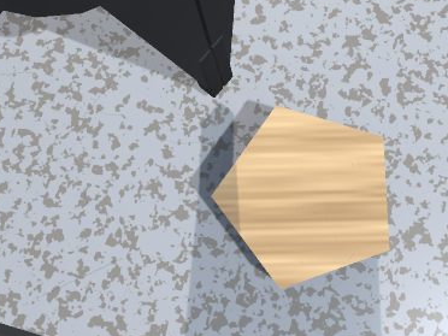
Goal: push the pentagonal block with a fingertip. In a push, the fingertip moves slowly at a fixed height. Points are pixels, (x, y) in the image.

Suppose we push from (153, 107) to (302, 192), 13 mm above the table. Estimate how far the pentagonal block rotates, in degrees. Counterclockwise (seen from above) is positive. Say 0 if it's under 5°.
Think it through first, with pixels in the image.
In the image, it goes mostly right.
The center of mass is at (306, 196).
The push's line passes through the center of mass.
Pushing right, through the center of mass, slides it with almost no turn.
Answer: 0
